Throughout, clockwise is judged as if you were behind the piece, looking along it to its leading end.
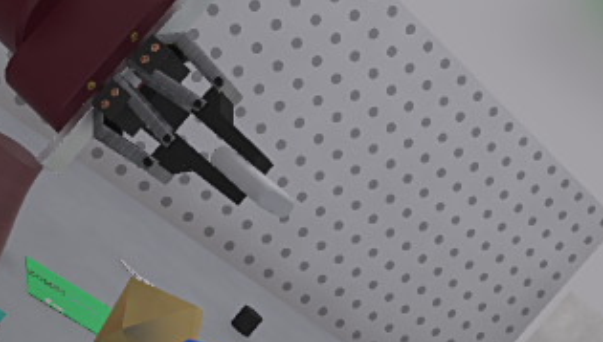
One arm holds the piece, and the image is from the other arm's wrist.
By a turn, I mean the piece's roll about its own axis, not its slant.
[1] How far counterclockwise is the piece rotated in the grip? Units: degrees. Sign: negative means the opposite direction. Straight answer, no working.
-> -6
